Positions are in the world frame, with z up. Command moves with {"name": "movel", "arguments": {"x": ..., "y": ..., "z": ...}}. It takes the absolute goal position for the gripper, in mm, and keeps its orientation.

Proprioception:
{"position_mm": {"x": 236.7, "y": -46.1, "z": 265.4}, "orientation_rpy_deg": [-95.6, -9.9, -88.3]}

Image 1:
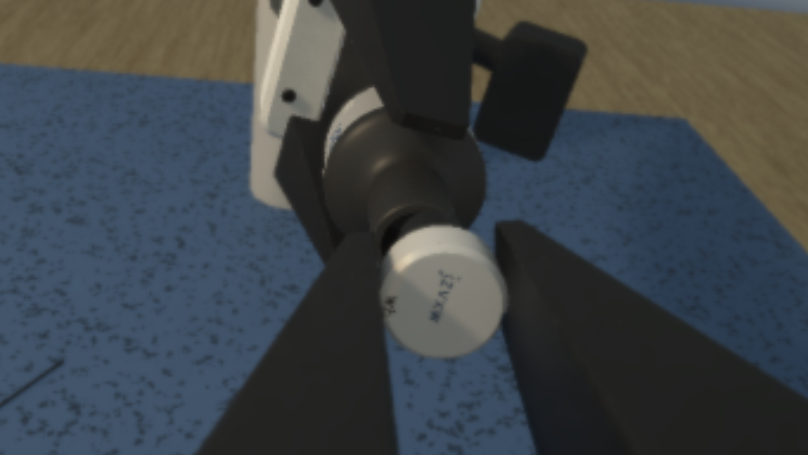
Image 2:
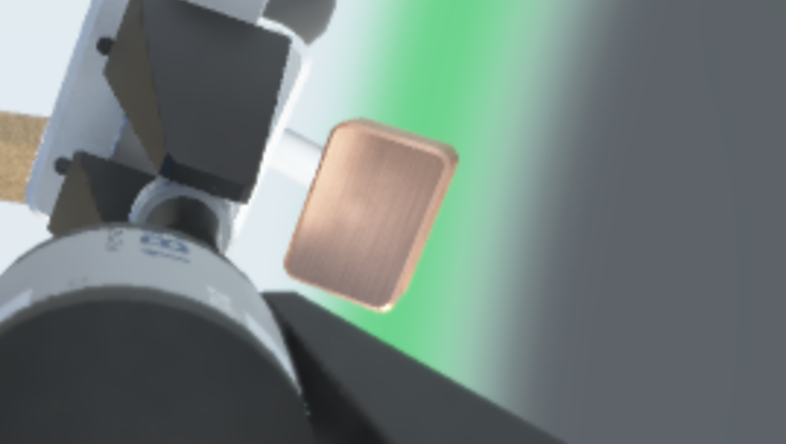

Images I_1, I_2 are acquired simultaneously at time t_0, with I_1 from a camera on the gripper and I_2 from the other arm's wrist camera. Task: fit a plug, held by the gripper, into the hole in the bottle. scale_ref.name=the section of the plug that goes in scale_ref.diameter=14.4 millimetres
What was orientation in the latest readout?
[-95.6, -9.9, -88.3]
